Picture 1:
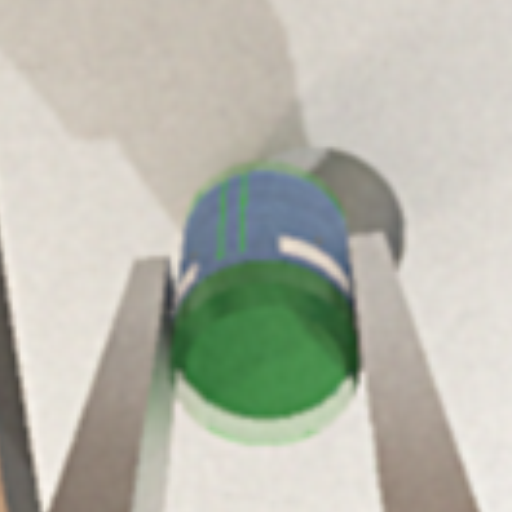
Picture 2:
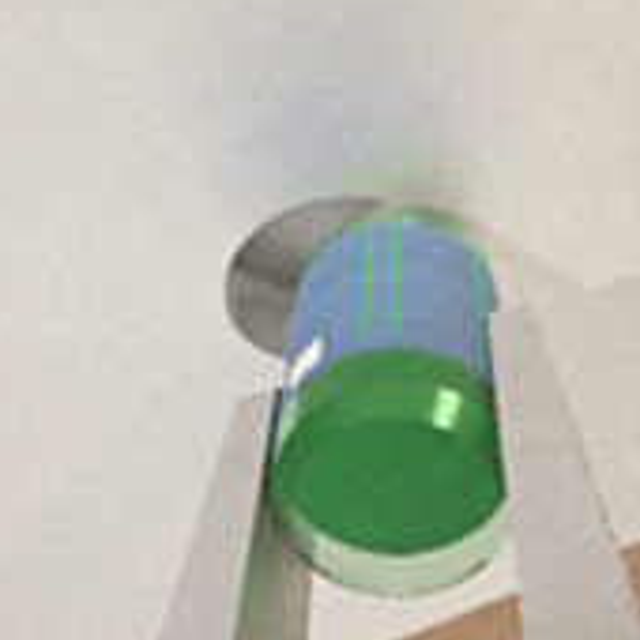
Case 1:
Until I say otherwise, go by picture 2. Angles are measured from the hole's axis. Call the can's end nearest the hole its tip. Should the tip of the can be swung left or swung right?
It should be swung left.

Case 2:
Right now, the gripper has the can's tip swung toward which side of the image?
Right

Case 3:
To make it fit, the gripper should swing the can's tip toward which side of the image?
Left

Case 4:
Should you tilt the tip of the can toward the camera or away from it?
toward

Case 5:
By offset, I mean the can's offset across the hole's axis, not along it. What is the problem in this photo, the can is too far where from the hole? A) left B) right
B

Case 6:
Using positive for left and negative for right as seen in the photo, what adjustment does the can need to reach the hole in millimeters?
+6.8 mm
